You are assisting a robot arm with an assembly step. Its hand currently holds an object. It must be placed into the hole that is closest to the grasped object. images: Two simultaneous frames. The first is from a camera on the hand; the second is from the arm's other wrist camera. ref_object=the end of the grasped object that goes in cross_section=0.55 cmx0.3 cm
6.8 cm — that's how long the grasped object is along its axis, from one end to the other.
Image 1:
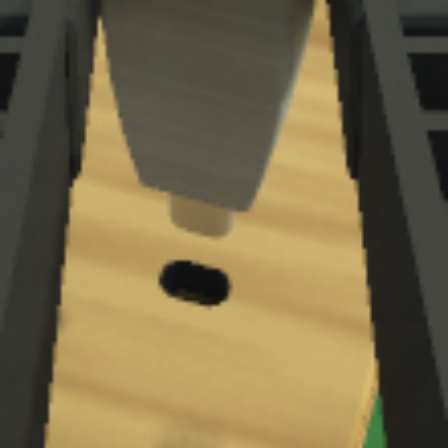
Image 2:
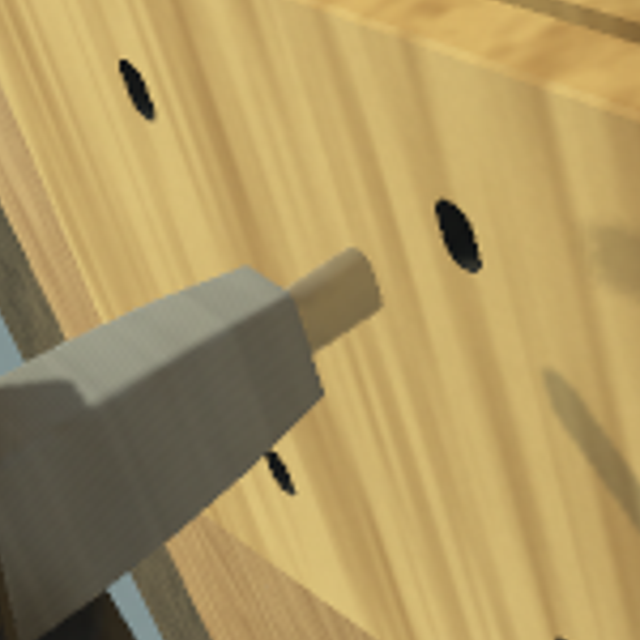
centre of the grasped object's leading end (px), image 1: (201, 220)
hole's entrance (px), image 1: (194, 283)
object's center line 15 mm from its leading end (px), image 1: (206, 106)
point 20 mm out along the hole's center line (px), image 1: (192, 148)
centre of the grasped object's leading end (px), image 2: (365, 278)
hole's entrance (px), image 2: (458, 236)
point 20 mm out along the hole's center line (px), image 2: (233, 400)
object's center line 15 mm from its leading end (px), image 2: (189, 393)
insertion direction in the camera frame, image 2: [0.80, -0.57, 0.17]
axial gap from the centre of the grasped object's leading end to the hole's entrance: 6.5 mm
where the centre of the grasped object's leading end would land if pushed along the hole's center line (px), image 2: (436, 226)
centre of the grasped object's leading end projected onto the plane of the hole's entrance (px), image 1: (202, 261)
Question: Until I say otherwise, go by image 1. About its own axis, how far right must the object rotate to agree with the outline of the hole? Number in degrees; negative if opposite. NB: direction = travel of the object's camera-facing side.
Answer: 0
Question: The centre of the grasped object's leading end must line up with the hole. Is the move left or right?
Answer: left
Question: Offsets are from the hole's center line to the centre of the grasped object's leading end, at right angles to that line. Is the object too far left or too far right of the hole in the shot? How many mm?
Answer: Right, 0.7 mm
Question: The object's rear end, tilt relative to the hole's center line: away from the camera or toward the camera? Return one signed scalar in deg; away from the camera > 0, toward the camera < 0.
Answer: +3
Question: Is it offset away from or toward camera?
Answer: Away
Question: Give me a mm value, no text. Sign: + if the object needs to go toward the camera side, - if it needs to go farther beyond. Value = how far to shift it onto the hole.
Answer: 2.1
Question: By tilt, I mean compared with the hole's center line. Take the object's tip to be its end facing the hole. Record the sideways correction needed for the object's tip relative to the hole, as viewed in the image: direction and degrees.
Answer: Right, 2°
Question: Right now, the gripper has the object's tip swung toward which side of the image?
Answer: Left
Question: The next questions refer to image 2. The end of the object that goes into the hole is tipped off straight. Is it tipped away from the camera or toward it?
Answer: toward
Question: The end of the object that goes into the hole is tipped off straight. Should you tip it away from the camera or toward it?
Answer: away
